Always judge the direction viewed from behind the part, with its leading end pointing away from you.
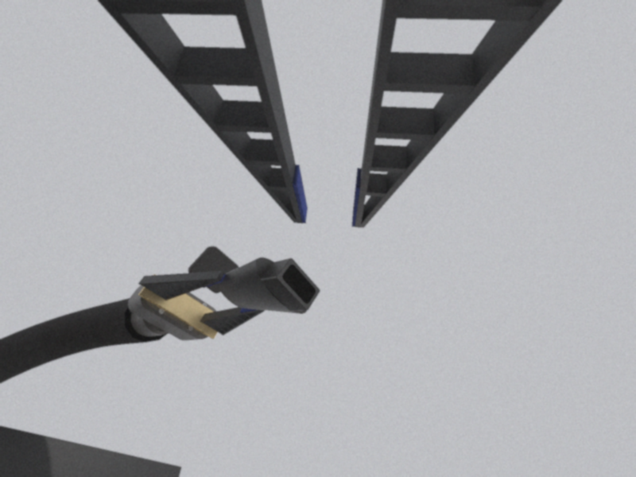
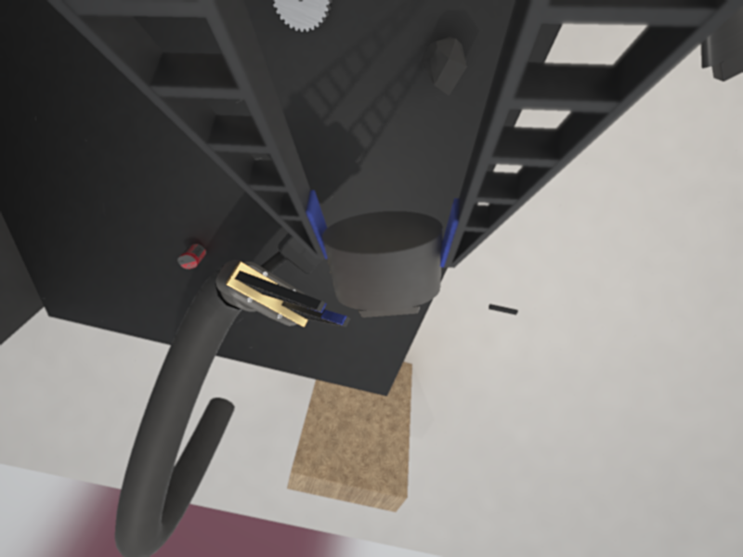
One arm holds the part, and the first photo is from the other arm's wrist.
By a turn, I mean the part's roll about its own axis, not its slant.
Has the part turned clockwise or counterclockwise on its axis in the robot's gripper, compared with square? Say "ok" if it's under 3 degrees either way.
Counterclockwise
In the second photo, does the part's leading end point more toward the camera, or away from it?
Away
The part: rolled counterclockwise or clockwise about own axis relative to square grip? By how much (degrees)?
Counterclockwise, 9 degrees
